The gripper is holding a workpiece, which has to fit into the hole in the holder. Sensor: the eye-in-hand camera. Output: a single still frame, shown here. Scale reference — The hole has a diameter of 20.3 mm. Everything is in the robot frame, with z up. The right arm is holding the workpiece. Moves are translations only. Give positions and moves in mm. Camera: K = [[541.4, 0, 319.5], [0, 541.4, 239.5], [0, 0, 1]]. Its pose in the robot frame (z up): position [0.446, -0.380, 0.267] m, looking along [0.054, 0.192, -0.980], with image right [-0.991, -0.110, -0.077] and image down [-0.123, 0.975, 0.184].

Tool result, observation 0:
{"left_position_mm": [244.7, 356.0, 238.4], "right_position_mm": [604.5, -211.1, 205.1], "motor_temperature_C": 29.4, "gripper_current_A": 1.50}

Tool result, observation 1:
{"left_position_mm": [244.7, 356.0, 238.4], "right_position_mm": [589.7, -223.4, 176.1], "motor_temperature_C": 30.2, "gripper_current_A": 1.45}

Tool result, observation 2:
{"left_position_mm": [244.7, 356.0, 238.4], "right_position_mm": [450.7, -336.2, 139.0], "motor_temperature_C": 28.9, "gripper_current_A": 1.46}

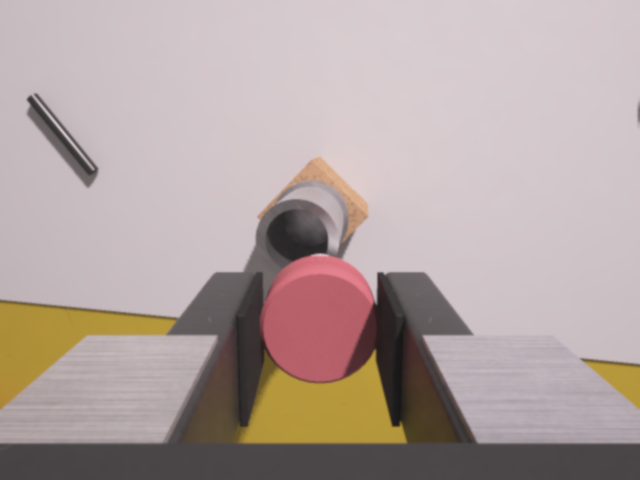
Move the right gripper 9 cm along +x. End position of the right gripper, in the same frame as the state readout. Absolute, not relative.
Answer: [540.7, -336.2, 139.0]
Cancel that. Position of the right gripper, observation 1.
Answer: [589.7, -223.4, 176.1]
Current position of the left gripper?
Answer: [244.7, 356.0, 238.4]
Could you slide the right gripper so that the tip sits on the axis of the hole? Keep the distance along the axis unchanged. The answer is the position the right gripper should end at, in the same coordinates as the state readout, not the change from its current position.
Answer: [459.7, -346.0, 139.0]
